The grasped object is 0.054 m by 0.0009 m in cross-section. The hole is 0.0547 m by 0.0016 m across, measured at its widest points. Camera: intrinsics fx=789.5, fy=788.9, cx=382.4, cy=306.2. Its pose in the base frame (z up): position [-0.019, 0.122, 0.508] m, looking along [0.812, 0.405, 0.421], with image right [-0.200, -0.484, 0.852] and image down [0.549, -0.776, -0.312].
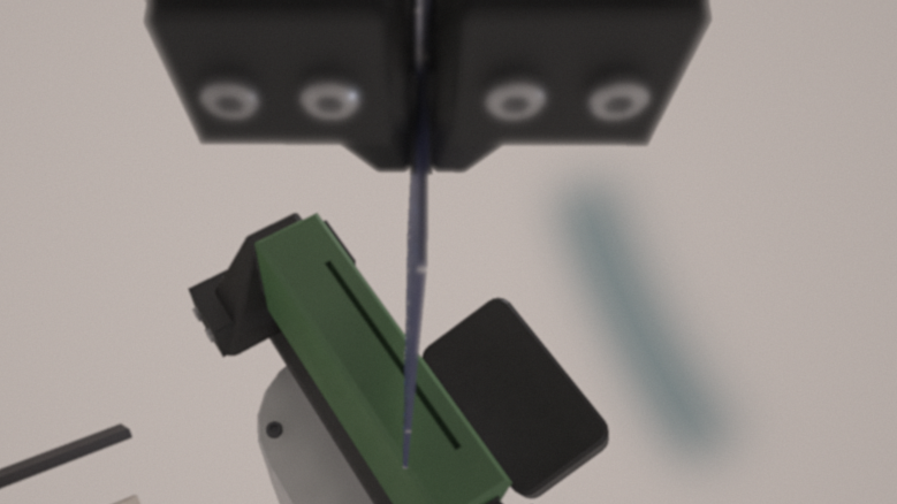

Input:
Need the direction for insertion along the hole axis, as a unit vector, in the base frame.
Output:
[0.98, 0.00, 0.19]

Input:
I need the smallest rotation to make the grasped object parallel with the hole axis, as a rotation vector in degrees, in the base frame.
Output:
[0, 3, -1]

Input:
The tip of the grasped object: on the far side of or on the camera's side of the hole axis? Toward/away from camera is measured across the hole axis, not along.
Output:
camera's side

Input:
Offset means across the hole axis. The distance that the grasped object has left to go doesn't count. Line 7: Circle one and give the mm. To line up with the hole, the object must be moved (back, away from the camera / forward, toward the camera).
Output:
Back, away from the camera, 1.8 mm

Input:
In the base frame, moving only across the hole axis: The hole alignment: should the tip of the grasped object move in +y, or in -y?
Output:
+y

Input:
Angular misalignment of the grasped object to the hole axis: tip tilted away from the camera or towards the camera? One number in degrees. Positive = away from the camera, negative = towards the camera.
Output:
3

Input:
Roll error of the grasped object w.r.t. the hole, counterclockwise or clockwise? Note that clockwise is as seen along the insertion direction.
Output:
clockwise

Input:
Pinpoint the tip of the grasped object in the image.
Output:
(407, 345)

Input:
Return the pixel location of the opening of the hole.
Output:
(389, 349)

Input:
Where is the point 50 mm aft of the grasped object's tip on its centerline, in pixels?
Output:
(414, 223)

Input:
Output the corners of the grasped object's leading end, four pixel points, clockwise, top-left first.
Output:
(407, 243), (410, 243), (407, 461), (402, 461)

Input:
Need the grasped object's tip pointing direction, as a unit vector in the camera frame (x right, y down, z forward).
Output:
[0.00, 0.43, 0.90]

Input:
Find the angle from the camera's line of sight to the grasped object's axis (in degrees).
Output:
23°

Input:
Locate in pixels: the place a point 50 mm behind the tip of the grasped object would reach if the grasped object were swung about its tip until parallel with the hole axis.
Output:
(425, 210)
